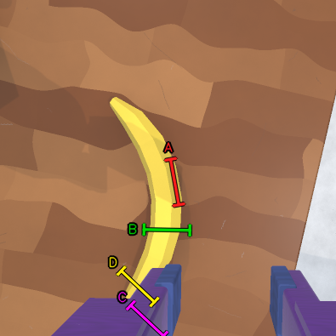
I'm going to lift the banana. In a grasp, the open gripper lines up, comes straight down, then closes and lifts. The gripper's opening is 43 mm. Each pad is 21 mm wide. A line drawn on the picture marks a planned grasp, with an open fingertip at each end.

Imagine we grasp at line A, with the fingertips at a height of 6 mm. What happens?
A finger hits the banana on the way in.
